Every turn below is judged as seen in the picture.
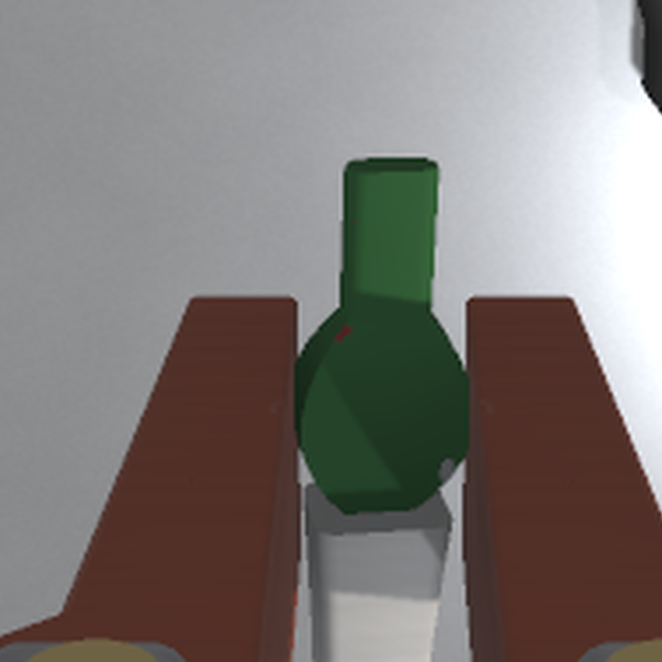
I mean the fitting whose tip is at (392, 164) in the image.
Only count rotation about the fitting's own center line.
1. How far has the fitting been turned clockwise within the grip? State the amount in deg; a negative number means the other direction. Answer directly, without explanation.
-12
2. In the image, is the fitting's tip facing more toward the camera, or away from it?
toward
